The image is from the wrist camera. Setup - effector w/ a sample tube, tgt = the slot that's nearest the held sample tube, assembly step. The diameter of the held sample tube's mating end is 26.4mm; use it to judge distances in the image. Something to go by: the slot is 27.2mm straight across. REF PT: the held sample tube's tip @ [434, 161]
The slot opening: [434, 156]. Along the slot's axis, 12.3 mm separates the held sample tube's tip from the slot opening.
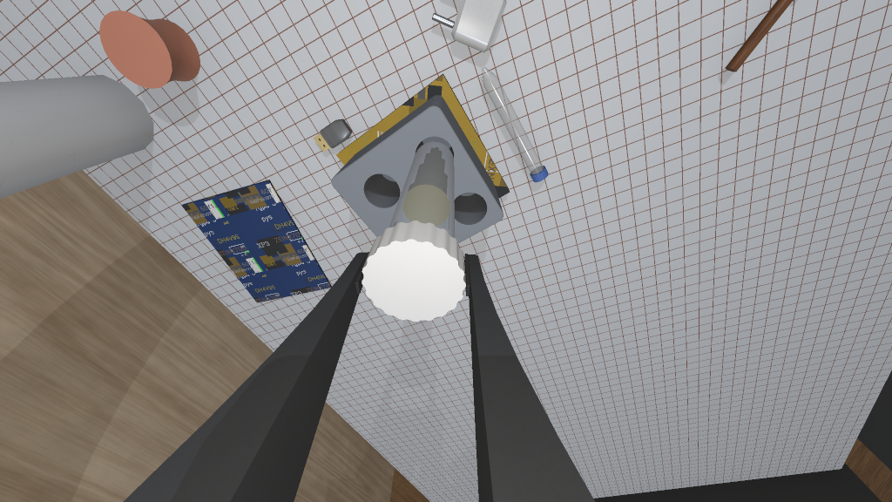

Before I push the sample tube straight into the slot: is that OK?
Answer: Yes. It's lined up and straight, so push it straight in.

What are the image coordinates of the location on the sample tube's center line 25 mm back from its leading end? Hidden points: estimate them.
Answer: [431, 174]

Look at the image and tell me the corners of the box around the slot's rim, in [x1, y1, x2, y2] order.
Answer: [415, 136, 453, 175]

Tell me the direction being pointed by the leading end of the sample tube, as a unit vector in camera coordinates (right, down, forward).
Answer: [0.04, -0.54, 0.84]

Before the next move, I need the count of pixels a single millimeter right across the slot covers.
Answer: 1.4

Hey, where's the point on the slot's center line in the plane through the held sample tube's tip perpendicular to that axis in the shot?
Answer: [433, 162]

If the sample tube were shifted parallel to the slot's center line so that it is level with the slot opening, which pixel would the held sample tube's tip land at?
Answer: [434, 156]
